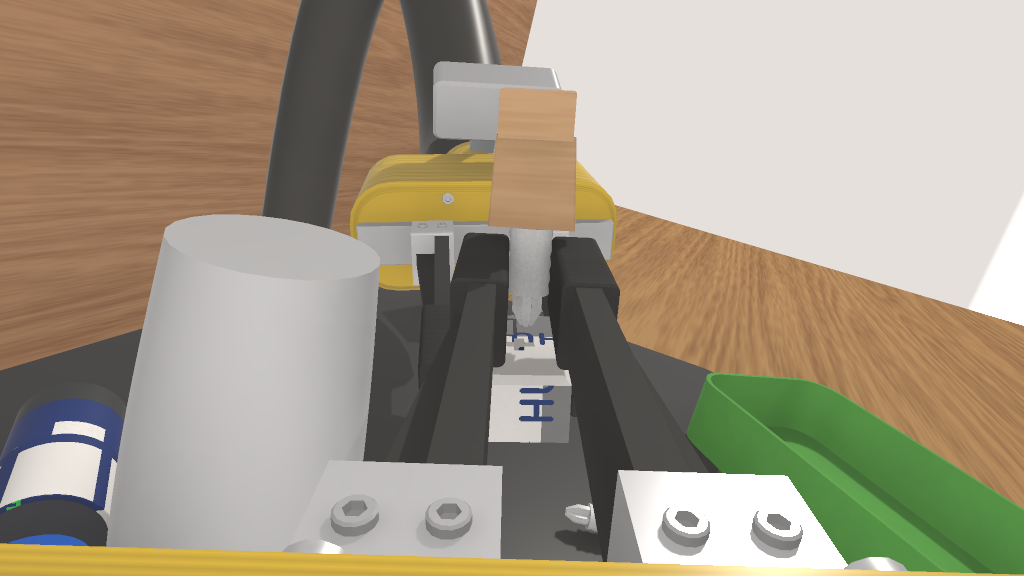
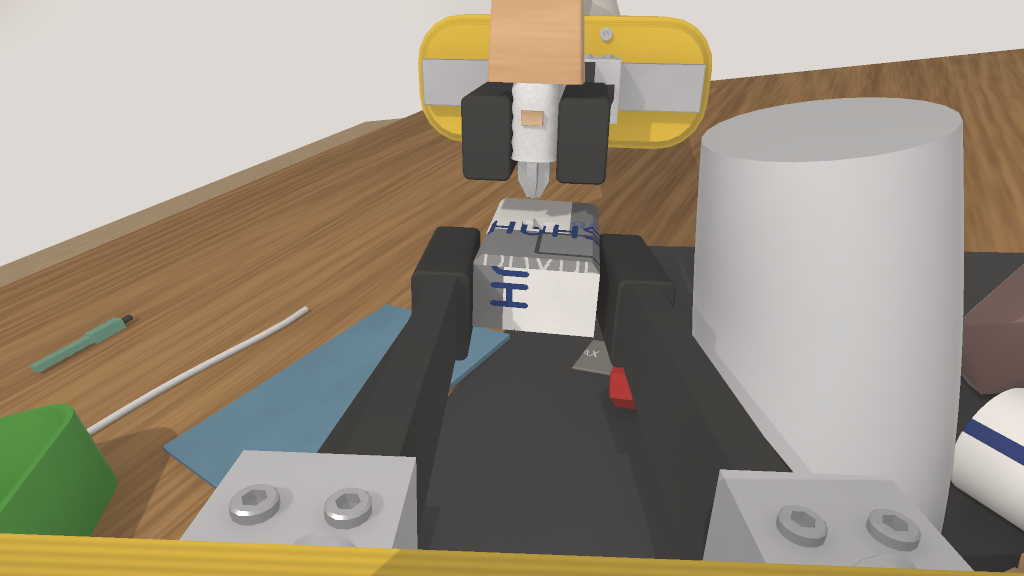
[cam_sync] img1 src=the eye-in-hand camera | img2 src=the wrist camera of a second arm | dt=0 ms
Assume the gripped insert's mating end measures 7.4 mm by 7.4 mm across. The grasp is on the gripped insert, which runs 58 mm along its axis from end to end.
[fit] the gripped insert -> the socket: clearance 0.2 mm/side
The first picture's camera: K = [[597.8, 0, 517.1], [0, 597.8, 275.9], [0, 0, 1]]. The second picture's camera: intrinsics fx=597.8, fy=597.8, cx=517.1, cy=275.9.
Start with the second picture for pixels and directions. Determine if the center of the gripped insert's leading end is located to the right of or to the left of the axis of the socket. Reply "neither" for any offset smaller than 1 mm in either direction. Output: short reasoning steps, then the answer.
Tip at [533, 196], socket at [538, 223]
Gap along the axis ≈ 6.2 mm
Pushed straight in, it lands at [532, 220]
Its miss has a component of 6.0 px to the left
Scale that way ≈ 4.11 px/mm
Offset = 6.0 / 4.11 = 1.5 mm
So: left

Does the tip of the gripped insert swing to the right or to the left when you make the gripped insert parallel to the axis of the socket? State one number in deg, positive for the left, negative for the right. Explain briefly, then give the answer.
Tip at [533, 196]
30 mm back along its center line: [536, 64]
If it were straight, that would be at [539, 65]
The difference has a component of 3.1 px to the left
At about 4.57 px/mm, that's 3.1 / 4.57 = 0.7 mm
Its back end leans asin(0.7 / 30) = 1° that way, so its tip points to the right
So: 1

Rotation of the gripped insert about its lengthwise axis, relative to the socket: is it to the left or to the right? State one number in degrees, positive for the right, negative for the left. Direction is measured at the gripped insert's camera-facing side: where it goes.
-4
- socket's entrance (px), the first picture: [519, 344]
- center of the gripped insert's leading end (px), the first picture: [525, 324]
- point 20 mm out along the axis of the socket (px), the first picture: [521, 271]
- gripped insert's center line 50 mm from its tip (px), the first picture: [537, 126]
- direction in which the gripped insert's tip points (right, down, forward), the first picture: [-0.05, 0.94, 0.33]
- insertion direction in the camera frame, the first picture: [-0.02, 0.95, 0.30]
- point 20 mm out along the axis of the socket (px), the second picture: [542, 140]
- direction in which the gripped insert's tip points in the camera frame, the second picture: [-0.01, 0.91, 0.41]
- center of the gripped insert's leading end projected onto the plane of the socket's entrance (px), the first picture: [525, 346]

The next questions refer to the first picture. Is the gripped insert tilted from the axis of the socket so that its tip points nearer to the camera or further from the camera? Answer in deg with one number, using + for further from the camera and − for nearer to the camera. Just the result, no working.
2

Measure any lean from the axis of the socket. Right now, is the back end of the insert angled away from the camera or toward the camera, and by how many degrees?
Toward the camera, 2 degrees
